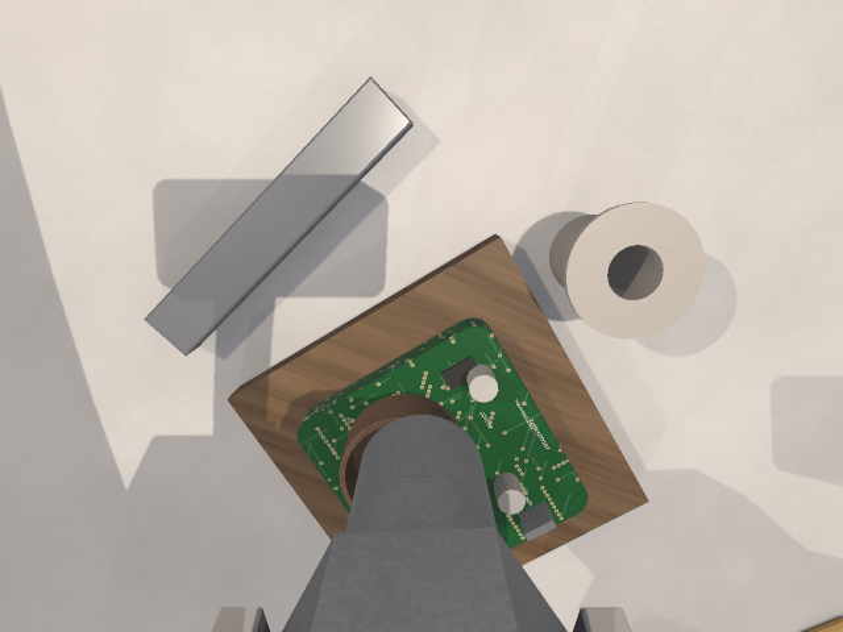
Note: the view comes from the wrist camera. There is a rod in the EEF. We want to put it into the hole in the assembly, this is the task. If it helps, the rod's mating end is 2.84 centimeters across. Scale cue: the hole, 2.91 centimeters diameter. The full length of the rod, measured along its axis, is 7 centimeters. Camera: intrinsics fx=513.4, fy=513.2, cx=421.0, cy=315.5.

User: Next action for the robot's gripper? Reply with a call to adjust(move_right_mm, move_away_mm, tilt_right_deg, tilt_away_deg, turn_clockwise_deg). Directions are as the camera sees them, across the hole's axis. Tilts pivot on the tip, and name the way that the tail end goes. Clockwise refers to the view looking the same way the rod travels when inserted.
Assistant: adjust(-4.2, 5.6, 0, 0, 0)
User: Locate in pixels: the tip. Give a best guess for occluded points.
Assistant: x=421, y=466
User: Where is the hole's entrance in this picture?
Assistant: x=403, y=477
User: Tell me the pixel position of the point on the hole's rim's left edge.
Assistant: x=345, y=476
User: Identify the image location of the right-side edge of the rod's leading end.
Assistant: x=472, y=468
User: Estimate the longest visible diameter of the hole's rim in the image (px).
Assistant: 118 px
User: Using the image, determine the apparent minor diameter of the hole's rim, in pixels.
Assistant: 105 px
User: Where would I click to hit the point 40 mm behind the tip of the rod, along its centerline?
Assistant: x=421, y=595
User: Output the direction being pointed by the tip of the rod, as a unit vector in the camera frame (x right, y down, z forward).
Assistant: [0.00, -0.24, 0.97]
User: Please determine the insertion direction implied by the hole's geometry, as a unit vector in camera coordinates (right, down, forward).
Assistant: [0.00, -0.24, 0.97]
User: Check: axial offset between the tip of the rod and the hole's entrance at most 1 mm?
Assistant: No
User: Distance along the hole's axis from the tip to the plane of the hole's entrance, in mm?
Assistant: 4.2 mm
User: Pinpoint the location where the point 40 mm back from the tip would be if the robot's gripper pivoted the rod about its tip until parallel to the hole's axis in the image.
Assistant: x=421, y=595
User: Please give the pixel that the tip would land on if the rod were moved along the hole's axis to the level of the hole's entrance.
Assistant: x=421, y=457
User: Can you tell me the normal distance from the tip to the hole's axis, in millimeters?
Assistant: 7.0 mm
